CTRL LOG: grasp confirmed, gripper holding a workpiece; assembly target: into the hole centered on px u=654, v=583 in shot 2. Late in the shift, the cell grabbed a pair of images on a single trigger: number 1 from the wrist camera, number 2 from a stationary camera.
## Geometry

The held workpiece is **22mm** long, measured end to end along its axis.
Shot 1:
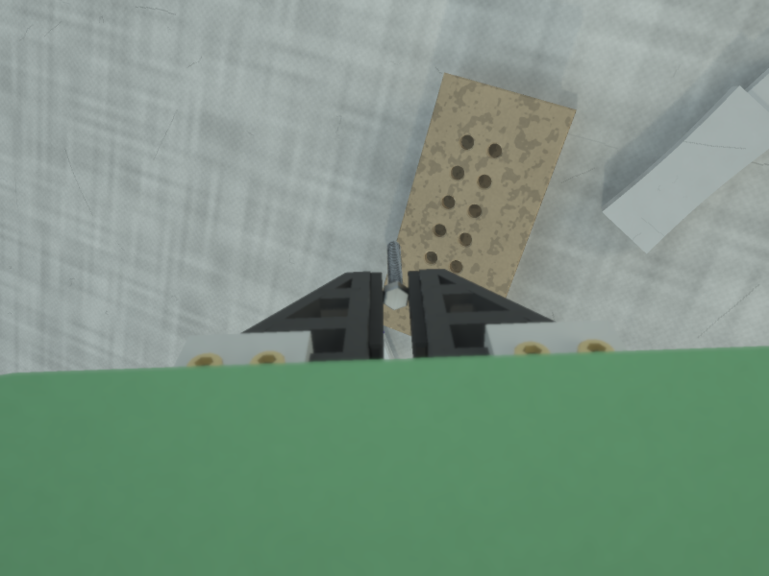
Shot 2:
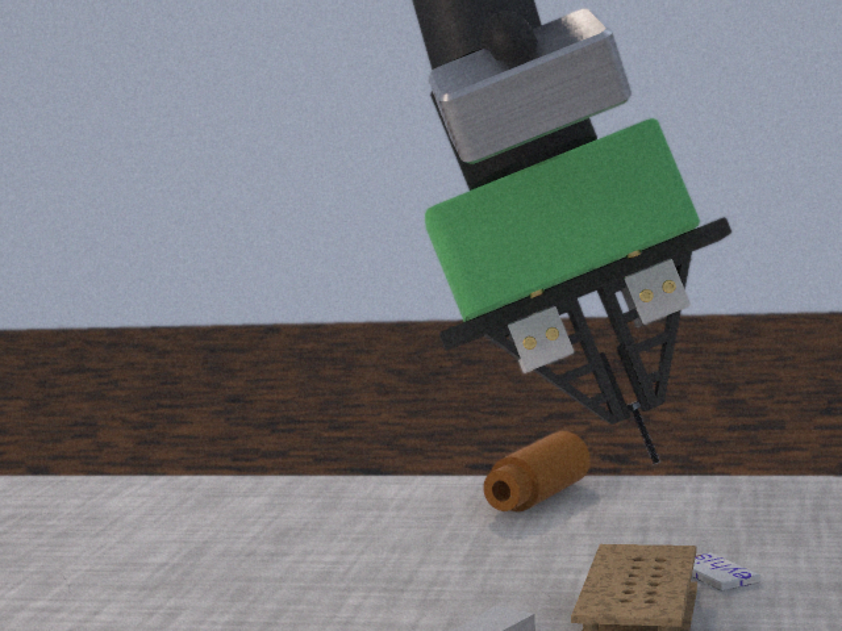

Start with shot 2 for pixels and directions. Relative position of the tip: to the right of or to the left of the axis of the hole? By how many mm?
right, 2.2 mm
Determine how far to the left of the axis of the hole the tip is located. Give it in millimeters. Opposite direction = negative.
-2.2
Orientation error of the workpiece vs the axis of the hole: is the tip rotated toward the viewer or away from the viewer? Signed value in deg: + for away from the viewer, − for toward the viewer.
-10
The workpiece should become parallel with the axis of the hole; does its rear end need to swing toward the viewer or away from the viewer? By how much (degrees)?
toward, 10°
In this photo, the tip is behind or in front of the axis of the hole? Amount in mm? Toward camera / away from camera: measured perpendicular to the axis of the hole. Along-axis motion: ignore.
behind, 4.1 mm
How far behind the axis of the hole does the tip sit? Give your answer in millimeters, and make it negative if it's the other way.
4.1
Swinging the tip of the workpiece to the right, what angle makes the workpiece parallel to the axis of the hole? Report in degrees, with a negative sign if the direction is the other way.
-21
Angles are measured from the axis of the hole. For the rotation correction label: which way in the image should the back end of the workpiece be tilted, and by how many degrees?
Right, 21°
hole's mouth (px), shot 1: (448, 202)
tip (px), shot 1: (393, 246)
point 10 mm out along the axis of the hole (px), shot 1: (439, 208)
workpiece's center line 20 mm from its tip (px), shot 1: (395, 294)
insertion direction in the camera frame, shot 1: [0.32, -0.28, 0.90]
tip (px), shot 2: (657, 463)
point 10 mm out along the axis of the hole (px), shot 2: (653, 555)
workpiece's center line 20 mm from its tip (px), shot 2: (633, 407)
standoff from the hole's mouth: 40.5 mm
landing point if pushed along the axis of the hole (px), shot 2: (660, 579)
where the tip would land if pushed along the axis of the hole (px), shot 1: (437, 214)
